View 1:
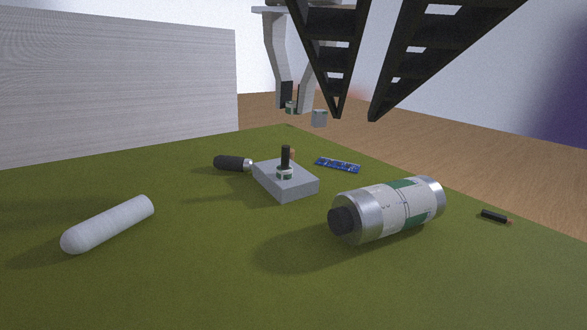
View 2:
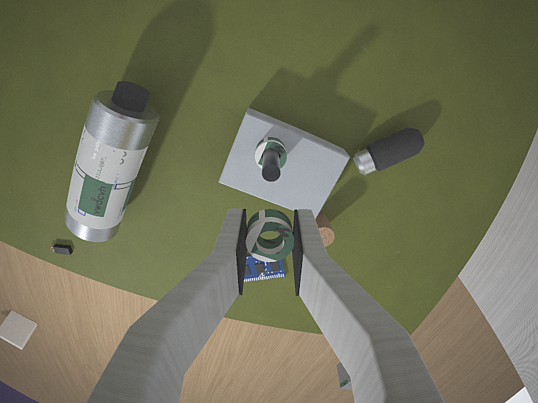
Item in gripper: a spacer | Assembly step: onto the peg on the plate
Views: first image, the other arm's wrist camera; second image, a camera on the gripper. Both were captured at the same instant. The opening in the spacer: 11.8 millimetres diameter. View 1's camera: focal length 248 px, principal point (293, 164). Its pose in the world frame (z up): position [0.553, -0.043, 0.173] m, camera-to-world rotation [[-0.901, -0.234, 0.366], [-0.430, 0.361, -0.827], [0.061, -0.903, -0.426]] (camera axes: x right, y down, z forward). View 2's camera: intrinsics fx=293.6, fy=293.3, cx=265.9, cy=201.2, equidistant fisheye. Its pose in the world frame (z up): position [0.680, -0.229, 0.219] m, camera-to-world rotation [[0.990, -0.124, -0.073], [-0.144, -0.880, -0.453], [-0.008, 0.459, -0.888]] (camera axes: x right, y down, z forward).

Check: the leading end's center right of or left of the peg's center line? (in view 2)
left
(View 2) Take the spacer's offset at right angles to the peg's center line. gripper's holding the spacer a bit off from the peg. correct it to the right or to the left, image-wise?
to the right
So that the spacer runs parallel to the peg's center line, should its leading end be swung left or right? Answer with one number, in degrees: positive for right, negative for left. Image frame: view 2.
1
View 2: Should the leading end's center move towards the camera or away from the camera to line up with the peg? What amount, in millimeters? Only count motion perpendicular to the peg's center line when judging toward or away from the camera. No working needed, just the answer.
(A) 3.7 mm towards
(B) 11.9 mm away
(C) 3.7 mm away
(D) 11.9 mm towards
D
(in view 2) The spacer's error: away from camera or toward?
Away from the camera.
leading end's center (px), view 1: (294, 112)
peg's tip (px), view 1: (285, 146)
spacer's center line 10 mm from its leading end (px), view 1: (294, 103)
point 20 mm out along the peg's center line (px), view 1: (286, 129)
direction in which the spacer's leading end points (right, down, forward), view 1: [-0.03, 0.90, 0.44]
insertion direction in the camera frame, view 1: [-0.06, 0.90, 0.43]
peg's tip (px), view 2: (271, 173)
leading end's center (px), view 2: (269, 228)
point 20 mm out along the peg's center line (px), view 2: (271, 188)
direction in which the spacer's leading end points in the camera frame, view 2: [-0.02, -0.43, 0.90]
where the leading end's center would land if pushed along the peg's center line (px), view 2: (269, 192)
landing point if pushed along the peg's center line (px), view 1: (292, 143)
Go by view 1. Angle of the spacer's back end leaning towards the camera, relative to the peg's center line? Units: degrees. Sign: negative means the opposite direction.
1
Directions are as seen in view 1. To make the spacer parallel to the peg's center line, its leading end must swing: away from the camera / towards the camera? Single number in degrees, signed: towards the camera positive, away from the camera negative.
1
